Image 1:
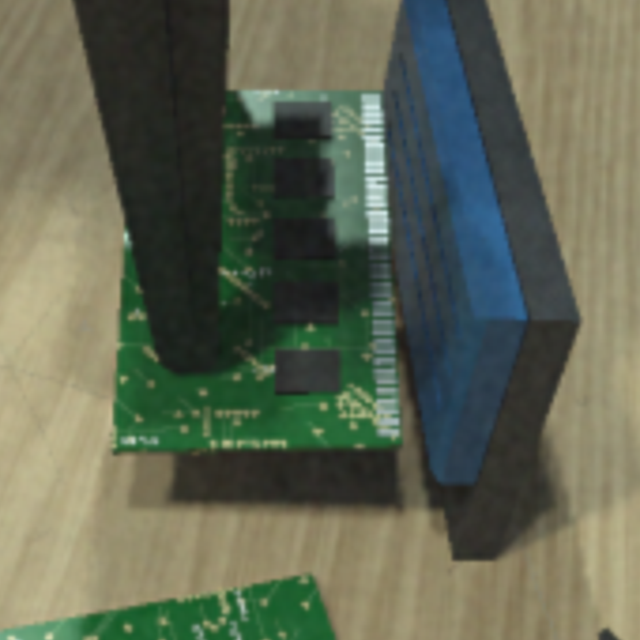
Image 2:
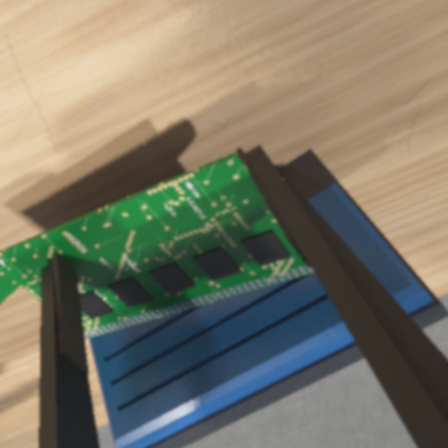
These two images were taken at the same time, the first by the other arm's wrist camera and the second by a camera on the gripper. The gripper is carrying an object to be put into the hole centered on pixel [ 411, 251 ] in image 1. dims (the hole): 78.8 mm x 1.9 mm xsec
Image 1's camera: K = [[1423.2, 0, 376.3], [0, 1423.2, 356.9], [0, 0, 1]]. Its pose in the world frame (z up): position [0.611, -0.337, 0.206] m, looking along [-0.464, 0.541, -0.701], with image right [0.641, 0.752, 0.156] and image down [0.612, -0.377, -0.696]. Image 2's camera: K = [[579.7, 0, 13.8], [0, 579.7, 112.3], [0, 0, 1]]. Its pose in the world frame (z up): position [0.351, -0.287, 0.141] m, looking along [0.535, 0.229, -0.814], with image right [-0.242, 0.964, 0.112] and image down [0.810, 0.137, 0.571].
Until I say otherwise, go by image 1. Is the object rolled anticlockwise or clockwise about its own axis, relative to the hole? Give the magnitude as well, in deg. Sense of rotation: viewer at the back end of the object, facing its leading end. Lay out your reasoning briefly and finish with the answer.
Across its leading end, its midline runs from (382, 99) to (401, 437)
Matched to the hole, that would run from (380, 132) to (404, 408)
So it's rolled about 13° clockwise
So: Clockwise, 13°
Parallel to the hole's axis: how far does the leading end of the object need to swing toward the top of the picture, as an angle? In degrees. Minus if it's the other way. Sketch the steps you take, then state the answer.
Leading end at (391, 256)
30 mm back along its center line: (226, 258)
If it were straight, that would be at (227, 248)
The difference has a component of 9.5 px toward the bottom of the picture
At about 5.55 px/mm, that's 9.5 / 5.55 = 1.7 mm
Its back end leans asin(1.7 / 30) = 3° that way, so its leading end points toward the top of the picture
So: -3
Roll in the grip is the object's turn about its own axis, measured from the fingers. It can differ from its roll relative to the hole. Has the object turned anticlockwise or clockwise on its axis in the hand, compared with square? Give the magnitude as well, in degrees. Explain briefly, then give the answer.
Across its leading end, its midline runs from (382, 99) to (401, 437)
Square in the fingers, that would run from (381, 126) to (403, 413)
So it's rolled about 11° clockwise
So: Clockwise, 11°
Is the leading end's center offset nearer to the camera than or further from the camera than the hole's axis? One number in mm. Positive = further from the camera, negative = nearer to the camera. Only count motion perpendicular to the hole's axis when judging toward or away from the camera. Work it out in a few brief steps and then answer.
Image 1: leading end at (391, 256), hole at (411, 251)
Image 2: leading end at (189, 307), hole at (205, 301)
Let g be the gap along the axis, d the offset away from image 1's camera, and s the offset downward in image 1
s ≈ 1.0 mm
In image 1 it looks 3.7 mm out along the axis: 0.98 g + 0.21 d = 3.7
In image 2 it looks 4.5 mm across the axis (down is positive): -0.95 d + 0.3 s = 4.5
Solving: g = 4.7 mm, d = -4.4 mm
So: -4.4
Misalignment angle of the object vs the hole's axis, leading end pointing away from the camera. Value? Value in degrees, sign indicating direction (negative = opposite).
-7
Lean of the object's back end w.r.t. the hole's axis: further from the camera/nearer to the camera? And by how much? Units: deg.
Further, 7°
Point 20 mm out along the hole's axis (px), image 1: (305, 246)
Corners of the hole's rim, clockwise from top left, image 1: (389, 124), (440, 398), (438, 405), (387, 132)
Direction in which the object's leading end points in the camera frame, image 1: [1.00, -0.02, 0.05]
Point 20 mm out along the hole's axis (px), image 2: (170, 273)
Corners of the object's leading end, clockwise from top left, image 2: (87, 334), (312, 268), (314, 272), (87, 339)
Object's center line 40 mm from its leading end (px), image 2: (116, 229)
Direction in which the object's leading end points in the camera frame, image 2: [0.63, 0.67, 0.40]
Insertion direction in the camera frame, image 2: [0.66, 0.57, 0.49]
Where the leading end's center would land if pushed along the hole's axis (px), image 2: (196, 313)
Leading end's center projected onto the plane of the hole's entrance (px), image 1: (416, 257)
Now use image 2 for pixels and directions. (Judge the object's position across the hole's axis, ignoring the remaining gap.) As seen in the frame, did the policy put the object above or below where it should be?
Below
